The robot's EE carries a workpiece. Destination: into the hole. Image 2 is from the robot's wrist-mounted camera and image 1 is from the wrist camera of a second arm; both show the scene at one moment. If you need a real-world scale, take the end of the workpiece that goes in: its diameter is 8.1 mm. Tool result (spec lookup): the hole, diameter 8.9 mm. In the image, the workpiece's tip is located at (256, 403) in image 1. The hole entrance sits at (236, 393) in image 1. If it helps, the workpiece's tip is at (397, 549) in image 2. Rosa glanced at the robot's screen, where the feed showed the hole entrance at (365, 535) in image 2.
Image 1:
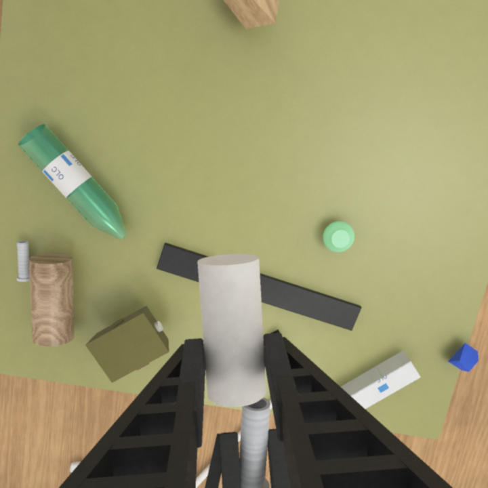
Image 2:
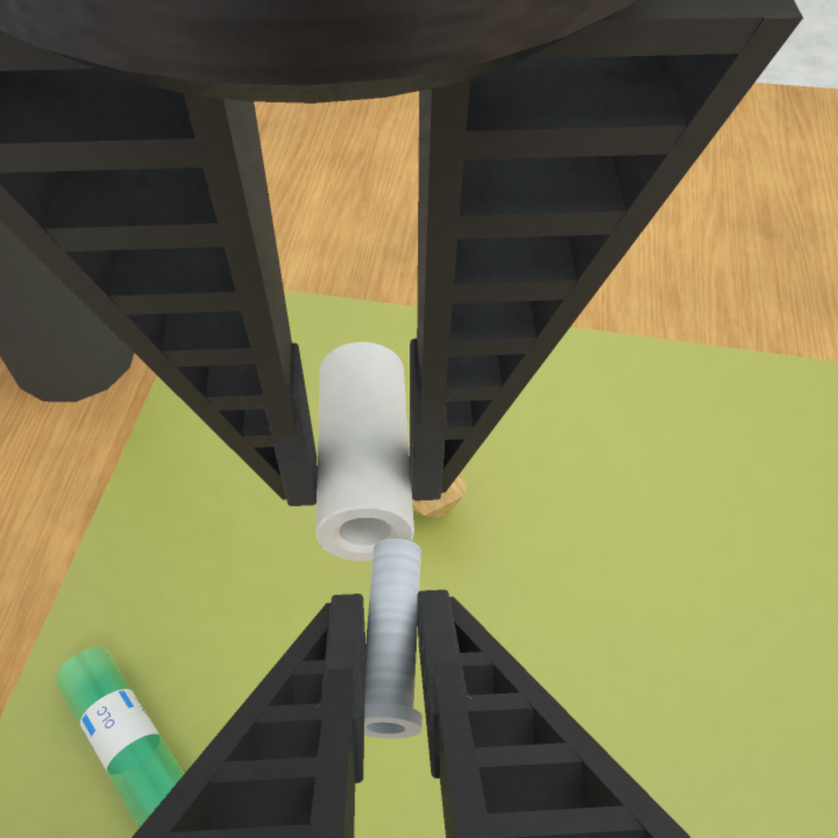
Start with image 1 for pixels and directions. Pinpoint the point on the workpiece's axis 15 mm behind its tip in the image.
(253, 448)
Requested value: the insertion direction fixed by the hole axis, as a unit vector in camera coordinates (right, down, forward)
[-0.06, -0.99, -0.15]
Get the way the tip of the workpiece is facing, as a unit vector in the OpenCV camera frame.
[0.05, -0.97, -0.25]
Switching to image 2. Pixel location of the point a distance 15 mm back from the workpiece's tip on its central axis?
(391, 634)
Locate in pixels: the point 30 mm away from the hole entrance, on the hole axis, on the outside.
(368, 704)
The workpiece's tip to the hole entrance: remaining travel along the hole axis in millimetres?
3.2 mm
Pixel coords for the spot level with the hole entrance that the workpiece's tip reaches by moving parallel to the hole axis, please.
(396, 533)
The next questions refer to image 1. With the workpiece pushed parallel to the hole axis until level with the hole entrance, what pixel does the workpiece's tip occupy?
(255, 392)
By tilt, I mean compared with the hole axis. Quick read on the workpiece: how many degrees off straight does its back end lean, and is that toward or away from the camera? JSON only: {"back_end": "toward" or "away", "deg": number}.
{"back_end": "away", "deg": 6.0}
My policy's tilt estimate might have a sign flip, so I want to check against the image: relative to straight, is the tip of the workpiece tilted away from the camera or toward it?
The tip is tilted toward the camera.
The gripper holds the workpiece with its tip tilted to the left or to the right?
The tip is tilted to the right.
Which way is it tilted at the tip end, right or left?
right
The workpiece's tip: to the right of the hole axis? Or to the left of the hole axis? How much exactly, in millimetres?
Right, 5.4 mm
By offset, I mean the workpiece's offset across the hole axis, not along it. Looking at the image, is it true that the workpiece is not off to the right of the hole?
No
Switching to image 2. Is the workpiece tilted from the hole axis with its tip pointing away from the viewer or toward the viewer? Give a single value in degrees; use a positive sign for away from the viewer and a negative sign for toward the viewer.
-6.1
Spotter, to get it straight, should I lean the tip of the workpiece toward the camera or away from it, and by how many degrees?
Away from the camera, 6.1°
